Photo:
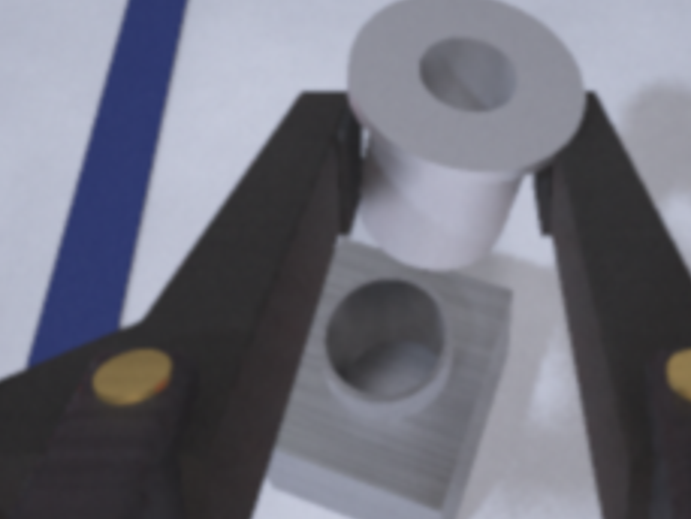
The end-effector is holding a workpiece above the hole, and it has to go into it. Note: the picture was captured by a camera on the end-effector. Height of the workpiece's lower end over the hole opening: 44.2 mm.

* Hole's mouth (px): (385, 334)
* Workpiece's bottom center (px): (433, 202)
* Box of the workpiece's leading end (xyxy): [358, 142, 506, 269]
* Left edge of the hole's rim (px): (325, 344)
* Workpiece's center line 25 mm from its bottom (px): (465, 85)
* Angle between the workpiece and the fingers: 61°
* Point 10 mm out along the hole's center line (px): (381, 309)
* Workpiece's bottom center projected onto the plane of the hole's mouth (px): (441, 335)
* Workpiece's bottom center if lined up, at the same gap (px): (361, 201)
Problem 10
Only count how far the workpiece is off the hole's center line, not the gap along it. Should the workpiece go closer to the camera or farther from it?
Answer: Farther
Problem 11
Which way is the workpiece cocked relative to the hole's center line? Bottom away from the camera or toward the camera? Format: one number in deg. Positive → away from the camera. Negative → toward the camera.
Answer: -1
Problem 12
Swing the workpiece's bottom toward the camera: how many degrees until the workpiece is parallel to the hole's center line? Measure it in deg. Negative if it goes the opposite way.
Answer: -1
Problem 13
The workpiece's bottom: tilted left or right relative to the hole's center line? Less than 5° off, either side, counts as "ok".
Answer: Left
